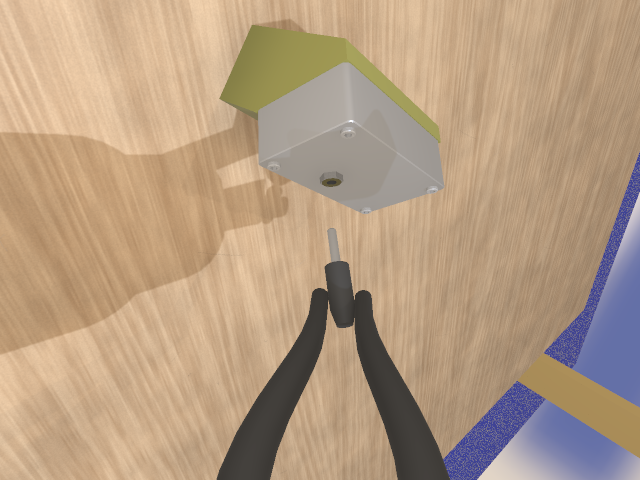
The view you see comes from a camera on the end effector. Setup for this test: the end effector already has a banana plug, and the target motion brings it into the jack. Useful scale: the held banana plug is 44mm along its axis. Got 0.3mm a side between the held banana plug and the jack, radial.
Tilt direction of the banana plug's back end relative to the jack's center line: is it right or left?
Right

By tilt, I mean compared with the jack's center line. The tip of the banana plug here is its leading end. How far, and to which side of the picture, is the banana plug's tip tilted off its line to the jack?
4° to the left

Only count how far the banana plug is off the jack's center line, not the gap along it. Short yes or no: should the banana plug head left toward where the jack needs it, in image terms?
No

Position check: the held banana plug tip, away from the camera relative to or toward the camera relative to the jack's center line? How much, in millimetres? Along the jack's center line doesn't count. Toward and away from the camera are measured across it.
Toward, 0.9 mm

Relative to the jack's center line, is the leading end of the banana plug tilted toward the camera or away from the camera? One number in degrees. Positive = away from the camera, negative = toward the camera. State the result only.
10

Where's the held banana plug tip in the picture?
(331, 229)

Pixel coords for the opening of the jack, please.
(331, 182)

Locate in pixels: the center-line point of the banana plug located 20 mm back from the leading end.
(337, 270)

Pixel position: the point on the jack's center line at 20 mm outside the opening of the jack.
(334, 223)

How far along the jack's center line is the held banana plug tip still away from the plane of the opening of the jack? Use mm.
23.1 mm

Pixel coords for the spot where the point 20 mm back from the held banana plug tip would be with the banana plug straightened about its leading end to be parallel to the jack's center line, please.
(334, 273)

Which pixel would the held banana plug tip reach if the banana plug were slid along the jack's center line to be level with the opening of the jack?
(328, 181)
